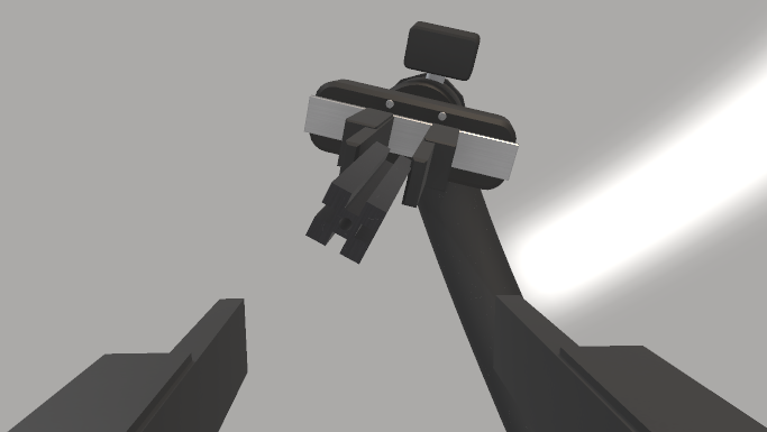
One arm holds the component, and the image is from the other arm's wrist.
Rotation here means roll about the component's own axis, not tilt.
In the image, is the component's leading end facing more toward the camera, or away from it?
toward
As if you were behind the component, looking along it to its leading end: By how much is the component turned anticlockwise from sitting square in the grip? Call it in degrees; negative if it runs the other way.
+15.3
